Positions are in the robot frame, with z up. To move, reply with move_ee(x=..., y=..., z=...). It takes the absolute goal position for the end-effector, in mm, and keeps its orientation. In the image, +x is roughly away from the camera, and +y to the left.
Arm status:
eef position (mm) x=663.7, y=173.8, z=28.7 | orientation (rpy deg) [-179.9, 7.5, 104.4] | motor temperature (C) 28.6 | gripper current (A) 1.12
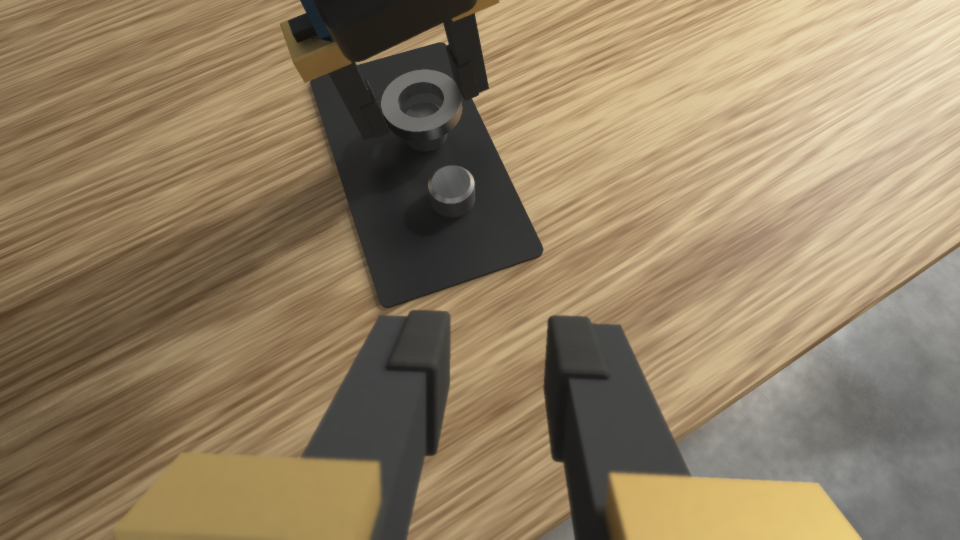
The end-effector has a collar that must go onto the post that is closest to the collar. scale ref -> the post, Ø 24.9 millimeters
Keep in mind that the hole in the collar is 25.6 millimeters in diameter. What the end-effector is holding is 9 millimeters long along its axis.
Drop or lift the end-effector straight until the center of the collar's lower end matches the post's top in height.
move_ee(x=663.7, y=173.8, z=25.4)
